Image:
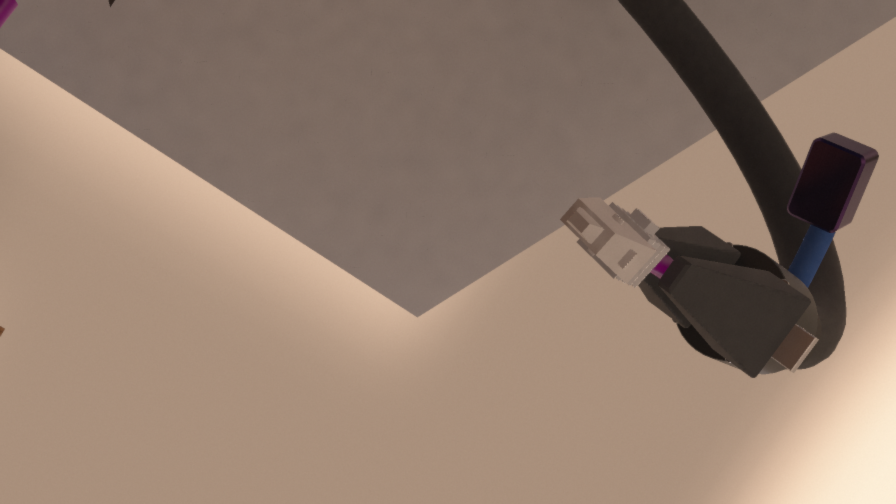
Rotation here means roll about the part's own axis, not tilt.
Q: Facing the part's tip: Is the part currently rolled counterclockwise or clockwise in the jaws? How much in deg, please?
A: 8° clockwise
